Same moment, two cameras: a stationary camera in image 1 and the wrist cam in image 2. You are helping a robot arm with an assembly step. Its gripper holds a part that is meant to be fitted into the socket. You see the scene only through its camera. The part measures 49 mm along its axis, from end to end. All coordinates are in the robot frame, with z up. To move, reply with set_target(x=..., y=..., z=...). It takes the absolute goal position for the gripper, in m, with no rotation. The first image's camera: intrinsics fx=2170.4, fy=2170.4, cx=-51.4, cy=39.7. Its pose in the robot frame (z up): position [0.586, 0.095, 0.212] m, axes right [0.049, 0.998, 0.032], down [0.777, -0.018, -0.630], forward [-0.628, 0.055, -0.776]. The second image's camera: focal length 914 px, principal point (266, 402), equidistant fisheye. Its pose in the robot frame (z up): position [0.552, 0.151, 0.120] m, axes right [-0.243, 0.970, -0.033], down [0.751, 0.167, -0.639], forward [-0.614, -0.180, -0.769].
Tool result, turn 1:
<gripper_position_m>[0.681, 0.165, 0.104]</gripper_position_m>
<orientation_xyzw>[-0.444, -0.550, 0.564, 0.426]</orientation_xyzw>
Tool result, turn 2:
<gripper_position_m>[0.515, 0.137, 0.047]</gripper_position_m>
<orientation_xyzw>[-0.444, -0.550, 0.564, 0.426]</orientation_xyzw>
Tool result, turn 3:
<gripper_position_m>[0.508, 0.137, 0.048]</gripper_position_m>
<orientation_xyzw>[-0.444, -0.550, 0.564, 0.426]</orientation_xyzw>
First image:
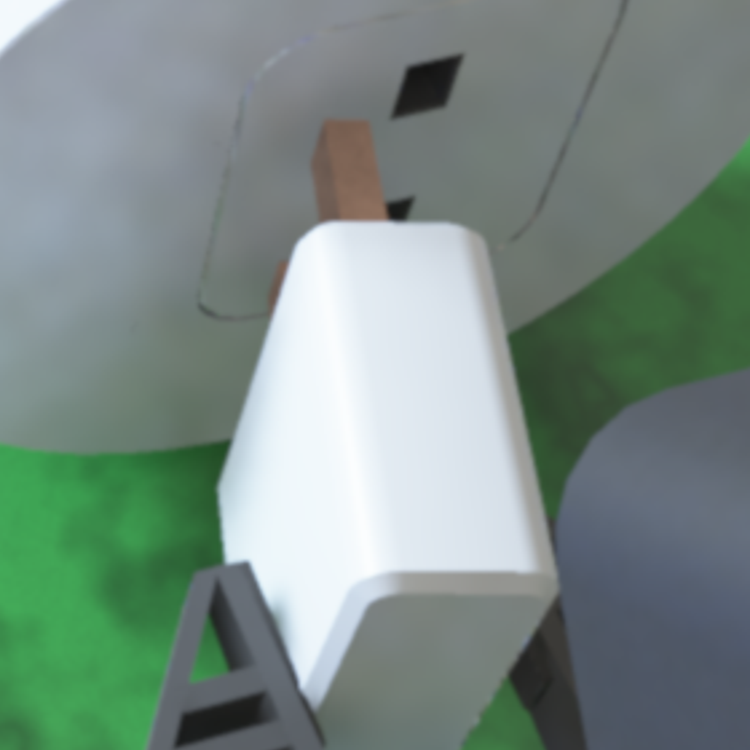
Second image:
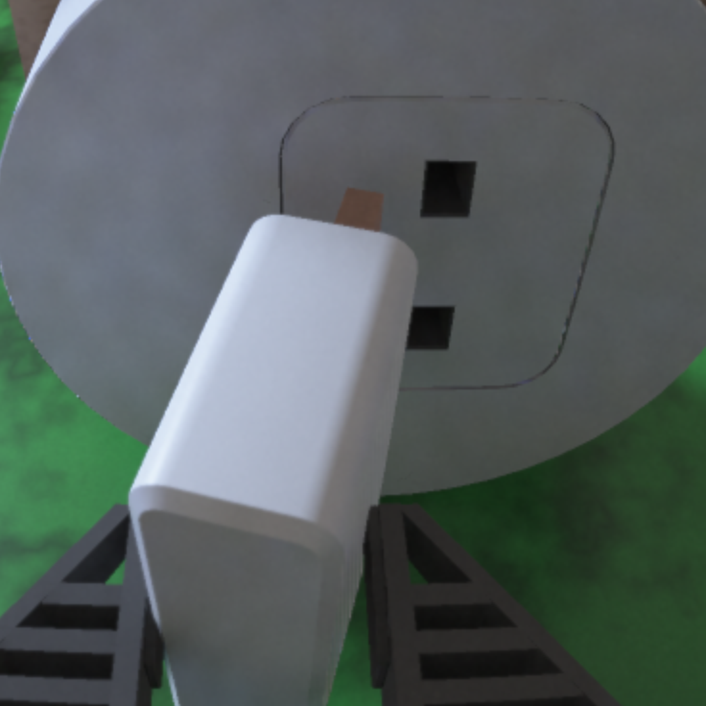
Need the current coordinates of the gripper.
[0.508, 0.137, 0.048]
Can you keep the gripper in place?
set_target(x=0.508, y=0.137, z=0.048)
